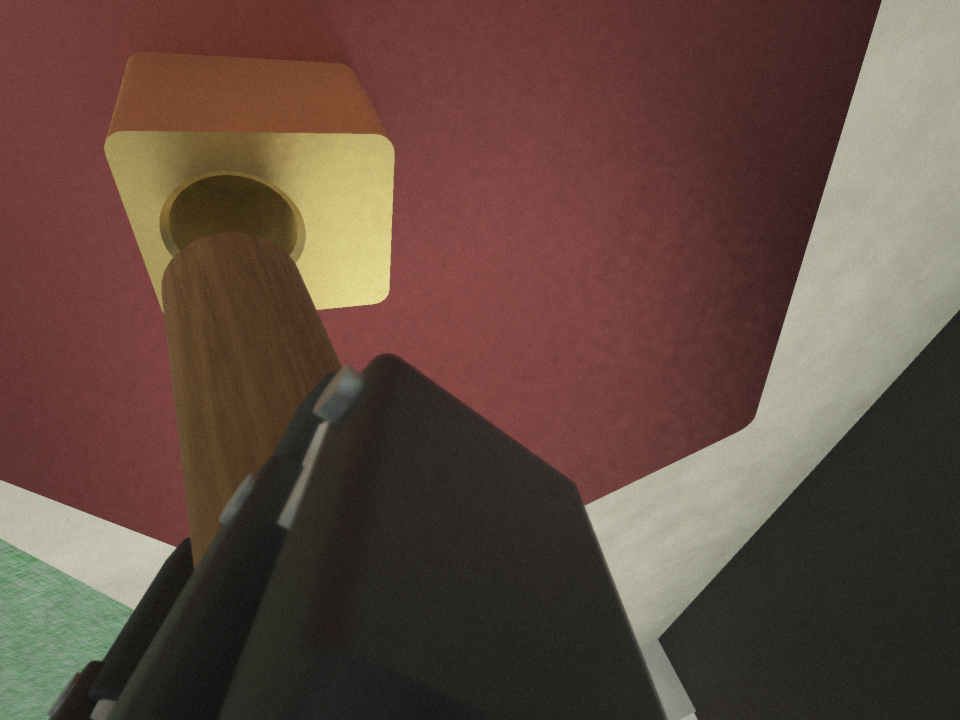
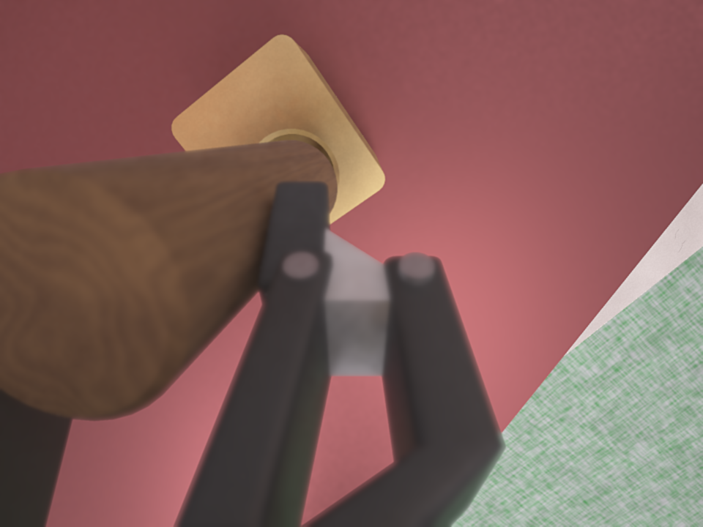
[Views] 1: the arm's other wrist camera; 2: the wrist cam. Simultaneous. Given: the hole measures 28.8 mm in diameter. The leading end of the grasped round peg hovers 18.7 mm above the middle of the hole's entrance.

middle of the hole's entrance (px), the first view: (236, 234)
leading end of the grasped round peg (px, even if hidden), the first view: (235, 286)
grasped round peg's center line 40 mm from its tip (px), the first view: (270, 409)
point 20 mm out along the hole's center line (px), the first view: (240, 283)
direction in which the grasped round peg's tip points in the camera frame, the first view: [-0.46, -0.63, 0.63]
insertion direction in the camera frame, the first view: [-0.34, -0.70, 0.63]
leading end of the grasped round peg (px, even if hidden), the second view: (293, 186)
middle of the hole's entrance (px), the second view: (293, 176)
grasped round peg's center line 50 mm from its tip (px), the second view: (234, 216)
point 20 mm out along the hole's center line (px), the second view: (285, 187)
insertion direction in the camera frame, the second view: [0.00, -0.34, 0.94]
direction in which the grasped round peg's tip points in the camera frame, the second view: [0.13, -0.29, 0.95]
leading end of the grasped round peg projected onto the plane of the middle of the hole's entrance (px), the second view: (299, 176)
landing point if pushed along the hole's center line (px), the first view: (232, 240)
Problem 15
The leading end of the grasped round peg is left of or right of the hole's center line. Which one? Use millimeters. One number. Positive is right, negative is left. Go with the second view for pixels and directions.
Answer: 2.3
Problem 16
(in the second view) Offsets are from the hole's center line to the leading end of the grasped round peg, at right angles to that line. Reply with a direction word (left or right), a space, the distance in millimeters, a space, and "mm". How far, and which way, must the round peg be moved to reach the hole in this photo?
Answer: left 2.3 mm
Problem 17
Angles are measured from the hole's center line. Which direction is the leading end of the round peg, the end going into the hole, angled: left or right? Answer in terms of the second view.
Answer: right
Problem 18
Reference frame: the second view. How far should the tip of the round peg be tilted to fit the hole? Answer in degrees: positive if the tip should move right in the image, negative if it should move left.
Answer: -7°
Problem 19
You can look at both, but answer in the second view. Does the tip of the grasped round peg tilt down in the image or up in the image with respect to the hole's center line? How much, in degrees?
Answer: down, 3°
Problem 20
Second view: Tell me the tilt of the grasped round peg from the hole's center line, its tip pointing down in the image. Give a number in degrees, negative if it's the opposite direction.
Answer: 3
